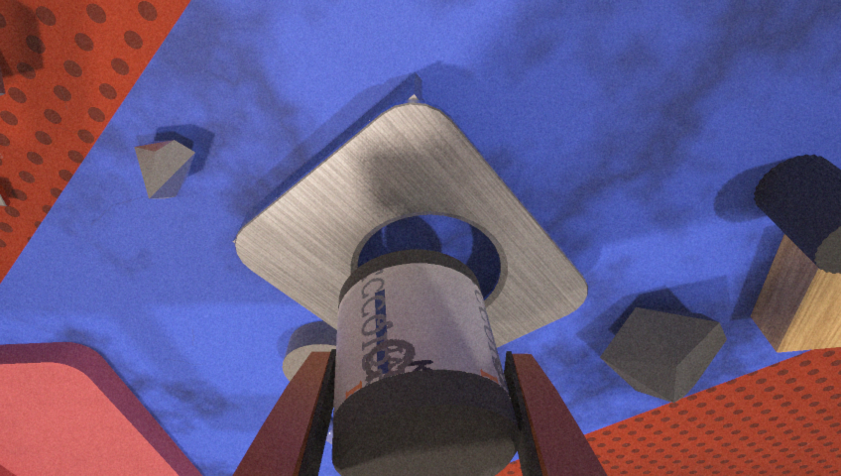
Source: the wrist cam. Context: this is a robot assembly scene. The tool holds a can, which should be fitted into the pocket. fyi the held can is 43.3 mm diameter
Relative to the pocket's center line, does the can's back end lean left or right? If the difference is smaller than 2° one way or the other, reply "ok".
right
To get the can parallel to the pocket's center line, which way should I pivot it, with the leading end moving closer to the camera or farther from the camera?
farther
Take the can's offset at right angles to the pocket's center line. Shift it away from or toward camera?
Toward
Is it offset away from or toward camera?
Away
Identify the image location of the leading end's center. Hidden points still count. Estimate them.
(409, 297)
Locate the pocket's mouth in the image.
(428, 275)
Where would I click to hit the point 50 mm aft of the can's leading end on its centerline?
(428, 462)
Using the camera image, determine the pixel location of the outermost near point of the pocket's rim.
(430, 217)
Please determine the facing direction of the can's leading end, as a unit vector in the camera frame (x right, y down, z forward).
[-0.09, -0.65, 0.76]
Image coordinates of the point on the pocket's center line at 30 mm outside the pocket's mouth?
(429, 353)
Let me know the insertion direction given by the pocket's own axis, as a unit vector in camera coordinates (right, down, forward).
[0.02, -0.63, 0.78]
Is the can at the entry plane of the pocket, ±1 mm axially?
no
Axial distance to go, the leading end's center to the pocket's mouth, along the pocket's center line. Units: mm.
7 mm
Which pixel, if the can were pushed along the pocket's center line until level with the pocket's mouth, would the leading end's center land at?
(410, 281)
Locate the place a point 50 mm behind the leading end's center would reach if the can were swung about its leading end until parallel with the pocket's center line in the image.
(404, 461)
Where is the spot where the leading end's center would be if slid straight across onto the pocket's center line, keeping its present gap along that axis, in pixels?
(428, 290)
